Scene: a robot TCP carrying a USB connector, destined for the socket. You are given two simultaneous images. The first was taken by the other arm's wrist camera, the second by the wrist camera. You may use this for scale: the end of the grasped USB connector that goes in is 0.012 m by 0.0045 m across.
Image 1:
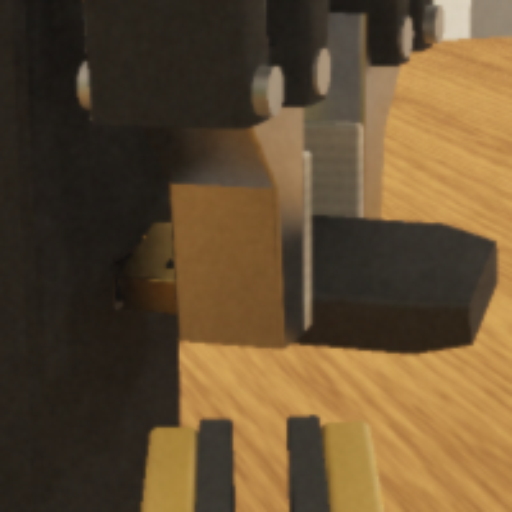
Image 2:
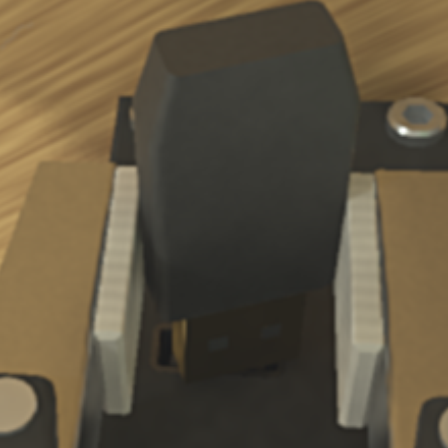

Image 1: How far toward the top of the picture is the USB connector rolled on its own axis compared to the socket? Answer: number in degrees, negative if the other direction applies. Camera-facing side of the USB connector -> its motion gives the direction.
-20

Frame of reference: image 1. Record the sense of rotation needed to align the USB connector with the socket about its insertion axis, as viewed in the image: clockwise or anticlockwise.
clockwise

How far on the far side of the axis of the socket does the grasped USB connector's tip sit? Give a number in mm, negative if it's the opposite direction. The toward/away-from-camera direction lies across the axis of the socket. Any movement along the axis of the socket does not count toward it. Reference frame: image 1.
-2.1

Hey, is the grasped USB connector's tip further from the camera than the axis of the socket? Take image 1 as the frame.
No

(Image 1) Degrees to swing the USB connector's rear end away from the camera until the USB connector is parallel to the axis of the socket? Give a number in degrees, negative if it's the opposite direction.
0

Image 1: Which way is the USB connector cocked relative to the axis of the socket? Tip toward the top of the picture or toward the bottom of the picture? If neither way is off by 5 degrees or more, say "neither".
neither

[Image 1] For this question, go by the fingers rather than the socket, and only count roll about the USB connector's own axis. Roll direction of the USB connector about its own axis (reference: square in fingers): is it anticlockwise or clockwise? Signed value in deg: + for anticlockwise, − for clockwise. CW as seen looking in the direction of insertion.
20
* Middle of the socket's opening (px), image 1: (135, 271)
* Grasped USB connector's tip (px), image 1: (137, 265)
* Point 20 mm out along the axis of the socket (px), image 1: (303, 282)
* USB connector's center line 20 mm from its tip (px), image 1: (307, 278)
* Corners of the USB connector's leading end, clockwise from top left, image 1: (153, 220), (158, 254), (121, 310), (115, 276)
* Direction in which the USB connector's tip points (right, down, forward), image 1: [-0.94, -0.10, 0.33]
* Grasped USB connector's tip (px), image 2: (236, 354)
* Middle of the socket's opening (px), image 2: (217, 350)
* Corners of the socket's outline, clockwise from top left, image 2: (160, 328), (278, 334), (277, 372), (156, 366)
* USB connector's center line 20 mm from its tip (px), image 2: (241, 219)
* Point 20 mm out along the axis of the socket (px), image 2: (220, 218)
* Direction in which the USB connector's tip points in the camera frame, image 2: [0.07, 0.64, 0.77]
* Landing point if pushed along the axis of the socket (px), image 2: (235, 360)
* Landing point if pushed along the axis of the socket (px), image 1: (129, 264)

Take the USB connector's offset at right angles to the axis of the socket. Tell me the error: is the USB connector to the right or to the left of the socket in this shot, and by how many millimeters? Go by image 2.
To the right, 1.9 millimeters

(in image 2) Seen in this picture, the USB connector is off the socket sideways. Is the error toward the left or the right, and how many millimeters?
Toward the right, 1.9 mm
